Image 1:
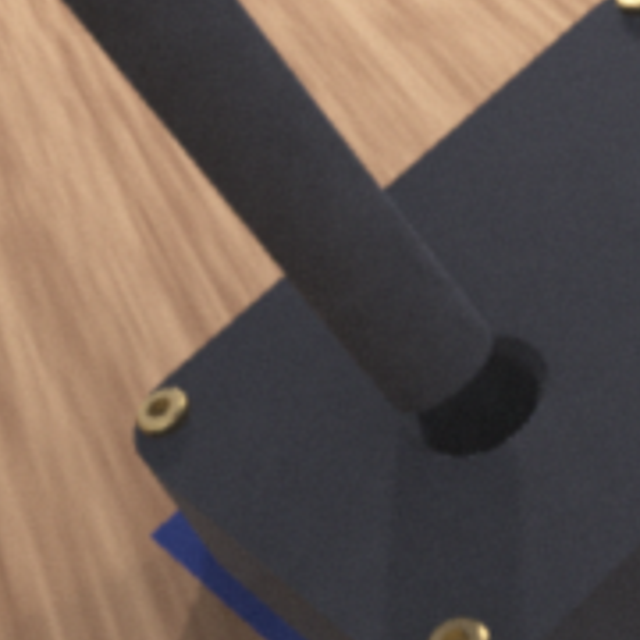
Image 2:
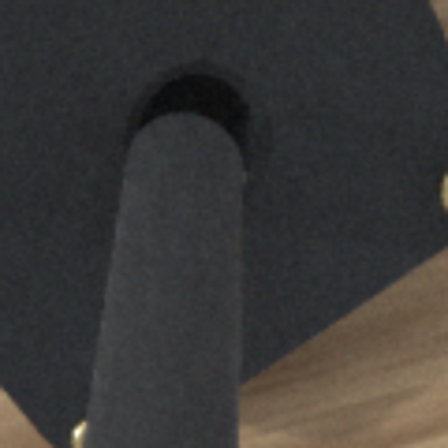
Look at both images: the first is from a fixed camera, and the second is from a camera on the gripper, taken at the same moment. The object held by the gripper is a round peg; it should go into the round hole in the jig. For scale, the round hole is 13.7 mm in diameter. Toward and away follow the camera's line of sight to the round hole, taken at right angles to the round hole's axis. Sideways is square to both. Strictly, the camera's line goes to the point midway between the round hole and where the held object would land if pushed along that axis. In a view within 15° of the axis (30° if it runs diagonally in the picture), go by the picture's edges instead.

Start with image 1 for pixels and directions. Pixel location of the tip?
(440, 367)
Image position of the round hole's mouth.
(472, 395)
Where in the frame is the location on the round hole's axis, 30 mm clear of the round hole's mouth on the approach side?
(362, 190)
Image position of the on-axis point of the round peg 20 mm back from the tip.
(329, 226)
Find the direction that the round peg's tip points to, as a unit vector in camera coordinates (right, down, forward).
[0.53, 0.71, 0.47]
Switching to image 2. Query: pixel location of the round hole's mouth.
(199, 143)
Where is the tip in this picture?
(185, 171)
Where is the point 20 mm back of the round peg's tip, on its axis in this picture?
(176, 266)
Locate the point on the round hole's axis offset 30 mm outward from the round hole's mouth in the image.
(255, 226)
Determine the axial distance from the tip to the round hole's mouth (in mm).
3.3
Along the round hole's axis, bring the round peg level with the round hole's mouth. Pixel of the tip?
(180, 163)
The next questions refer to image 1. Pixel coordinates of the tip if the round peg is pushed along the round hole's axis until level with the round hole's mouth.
(451, 387)
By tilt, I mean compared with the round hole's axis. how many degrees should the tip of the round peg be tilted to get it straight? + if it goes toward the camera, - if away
-14°
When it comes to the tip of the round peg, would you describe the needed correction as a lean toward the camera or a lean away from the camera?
Away
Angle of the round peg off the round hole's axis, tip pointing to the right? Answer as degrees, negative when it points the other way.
8
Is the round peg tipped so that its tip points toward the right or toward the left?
Its tip points toward the right.
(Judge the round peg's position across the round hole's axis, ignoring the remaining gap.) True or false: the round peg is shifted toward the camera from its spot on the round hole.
False
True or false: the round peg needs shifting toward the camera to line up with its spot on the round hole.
True
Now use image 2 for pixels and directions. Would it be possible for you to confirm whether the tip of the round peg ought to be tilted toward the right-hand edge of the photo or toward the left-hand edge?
It ought to be tilted toward the left-hand edge.
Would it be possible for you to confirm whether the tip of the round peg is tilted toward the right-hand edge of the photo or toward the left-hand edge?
It is tilted toward the right-hand edge.
